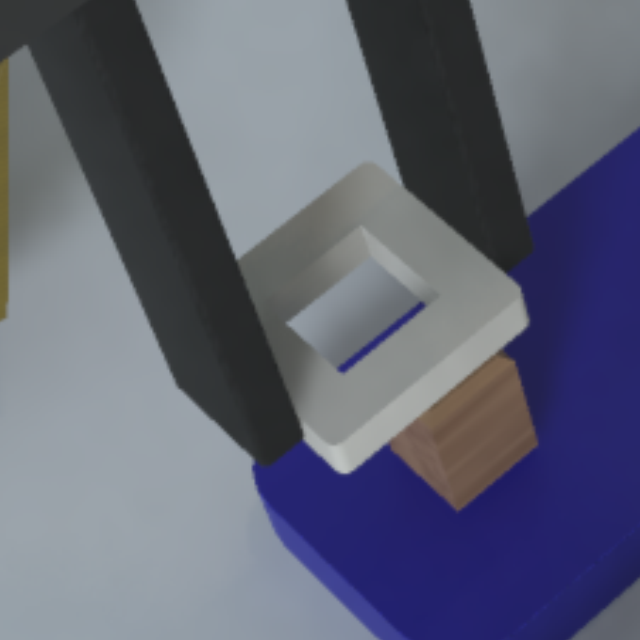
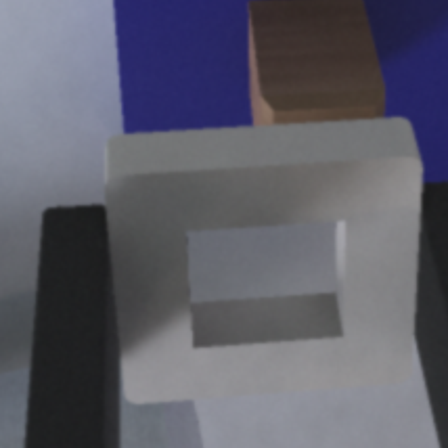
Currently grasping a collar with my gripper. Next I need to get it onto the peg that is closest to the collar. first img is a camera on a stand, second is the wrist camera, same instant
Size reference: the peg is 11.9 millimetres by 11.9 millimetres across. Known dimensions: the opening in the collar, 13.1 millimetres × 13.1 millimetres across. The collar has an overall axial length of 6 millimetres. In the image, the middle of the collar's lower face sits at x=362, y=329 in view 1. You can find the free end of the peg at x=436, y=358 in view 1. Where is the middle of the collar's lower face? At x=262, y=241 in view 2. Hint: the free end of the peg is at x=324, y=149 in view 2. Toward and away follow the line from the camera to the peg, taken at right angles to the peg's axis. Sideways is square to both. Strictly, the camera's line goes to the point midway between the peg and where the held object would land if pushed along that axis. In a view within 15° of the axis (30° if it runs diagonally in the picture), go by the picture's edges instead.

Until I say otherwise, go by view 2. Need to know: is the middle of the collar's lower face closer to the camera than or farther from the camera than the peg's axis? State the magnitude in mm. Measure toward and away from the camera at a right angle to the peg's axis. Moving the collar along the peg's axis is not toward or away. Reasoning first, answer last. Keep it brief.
View 2: leading end at x=262, y=241, peg at x=324, y=149
View 1: leading end at x=362, y=329, peg at x=436, y=358
Let g be the gap along the axis, d the offset away from view 2's camera, and s the offset to the right in view 2
s ≈ -6.9 mm
In view 2 it looks 7.0 mm out along the axis: 0.61 g + 0.79 d + 0.03 s = 7.0
In view 1 it looks 5.3 mm out along the axis: 0.57 g - 0.7 d + 0.44 s = 5.3
Solving: g = 13.3 mm, d = -1.1 mm
So: Closer, 1.1 mm

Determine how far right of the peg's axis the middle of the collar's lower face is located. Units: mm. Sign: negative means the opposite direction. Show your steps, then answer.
Leading end at x=262, y=241, peg at x=324, y=149
Gap along the axis ≈ 13.3 mm
Pushed straight on, it lands at x=251, y=151
Its miss has a component of 71.6 px left
Scale that way ≈ 10.44 px/mm
Offset = 71.6 / 10.44 = 6.9 mm
So: -6.9

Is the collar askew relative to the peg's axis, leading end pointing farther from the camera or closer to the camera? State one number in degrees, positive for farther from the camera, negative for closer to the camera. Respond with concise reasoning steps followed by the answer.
If it were straight, the collar would be seen about 41° from end-on
It's seen about 41° from end-on
Its rear end leans 41 - 41 = 0°
So: 0

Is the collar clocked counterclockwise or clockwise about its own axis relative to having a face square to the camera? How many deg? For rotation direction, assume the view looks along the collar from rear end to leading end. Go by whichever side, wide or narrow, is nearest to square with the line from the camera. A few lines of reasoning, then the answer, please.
Across its leading end, its midline runs from x=115, y=251 to x=406, y=231
Square to the camera, that would run from x=116, y=259 to x=406, y=224
So it's rolled about 4° clockwise
So: Clockwise, 4°

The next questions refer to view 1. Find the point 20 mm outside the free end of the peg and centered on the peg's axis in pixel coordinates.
x=403, y=254

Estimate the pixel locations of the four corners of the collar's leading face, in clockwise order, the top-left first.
x=191, y=335, x=378, y=188, x=534, y=322, x=344, y=479

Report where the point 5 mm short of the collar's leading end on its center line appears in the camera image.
x=353, y=302

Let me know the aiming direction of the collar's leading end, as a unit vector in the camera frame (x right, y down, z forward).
[0.07, 0.63, 0.77]

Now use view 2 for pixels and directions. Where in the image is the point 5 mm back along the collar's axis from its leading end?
x=266, y=280

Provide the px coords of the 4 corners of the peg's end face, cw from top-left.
x=273, y=111, x=375, y=105, x=372, y=186, x=274, y=192

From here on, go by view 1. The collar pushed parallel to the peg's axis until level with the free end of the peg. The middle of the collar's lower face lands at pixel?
x=385, y=396
